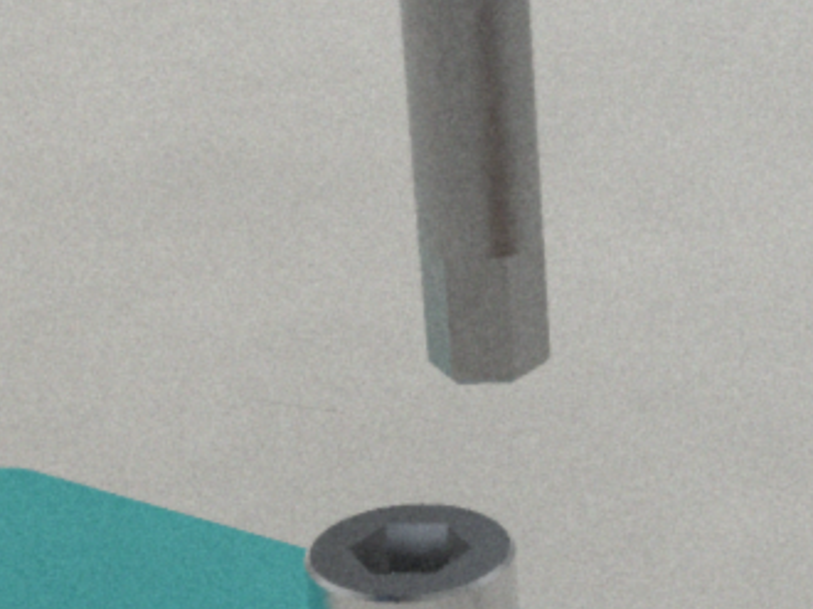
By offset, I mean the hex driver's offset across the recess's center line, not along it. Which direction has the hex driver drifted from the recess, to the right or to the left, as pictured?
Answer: It has drifted to the right.
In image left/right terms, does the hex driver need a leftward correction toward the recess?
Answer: Yes
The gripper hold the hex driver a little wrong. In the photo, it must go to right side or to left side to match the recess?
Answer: Left side
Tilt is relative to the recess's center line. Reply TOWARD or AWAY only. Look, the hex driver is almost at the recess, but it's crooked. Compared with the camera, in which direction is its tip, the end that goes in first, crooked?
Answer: TOWARD
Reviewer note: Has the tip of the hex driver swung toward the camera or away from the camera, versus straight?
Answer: The tip has swung 2° toward the camera.
